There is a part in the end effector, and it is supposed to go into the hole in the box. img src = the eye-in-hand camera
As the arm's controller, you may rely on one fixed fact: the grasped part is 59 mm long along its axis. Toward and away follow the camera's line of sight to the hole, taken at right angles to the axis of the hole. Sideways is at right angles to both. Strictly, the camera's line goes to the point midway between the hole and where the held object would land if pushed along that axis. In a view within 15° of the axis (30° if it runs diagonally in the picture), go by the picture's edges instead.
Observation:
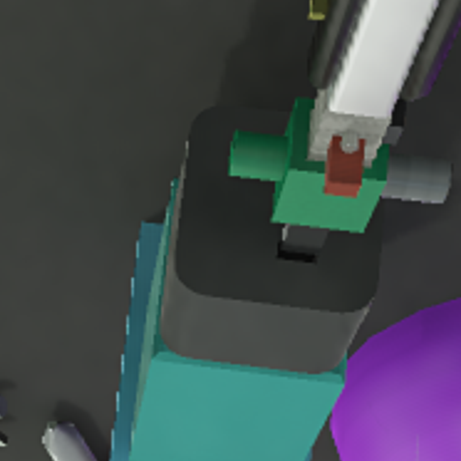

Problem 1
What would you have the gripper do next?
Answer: It's lined up and straight, so guide it straight in.
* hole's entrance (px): [297, 251]
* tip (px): [300, 244]
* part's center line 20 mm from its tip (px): [331, 163]
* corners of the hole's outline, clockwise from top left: [278, 239], [319, 245], [317, 263], [276, 258]
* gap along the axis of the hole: 1.9 mm
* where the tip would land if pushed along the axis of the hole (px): [297, 251]
